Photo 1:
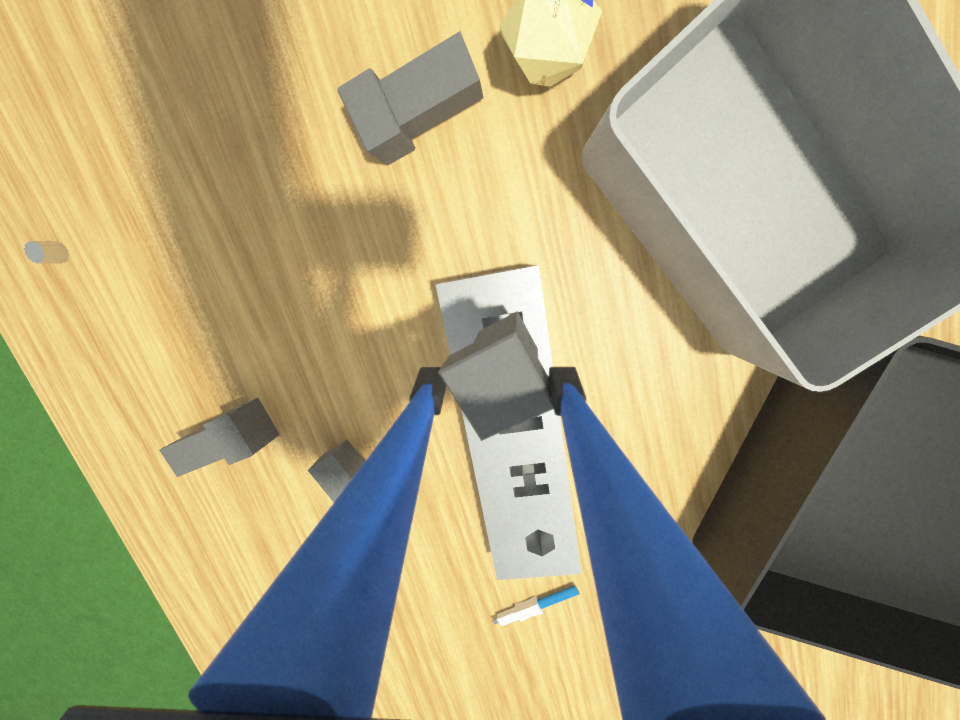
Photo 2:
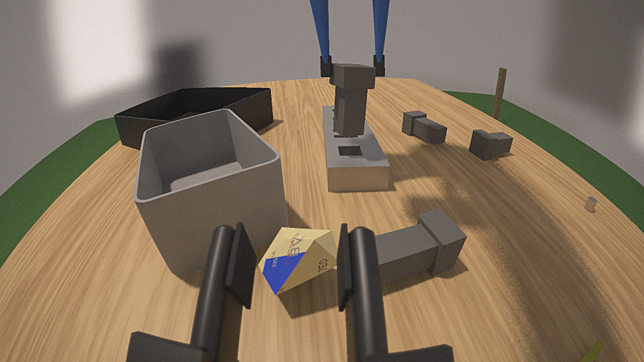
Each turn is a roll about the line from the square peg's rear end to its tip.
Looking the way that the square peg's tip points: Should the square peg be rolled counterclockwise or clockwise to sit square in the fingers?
Clockwise
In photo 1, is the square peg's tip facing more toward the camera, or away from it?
Away
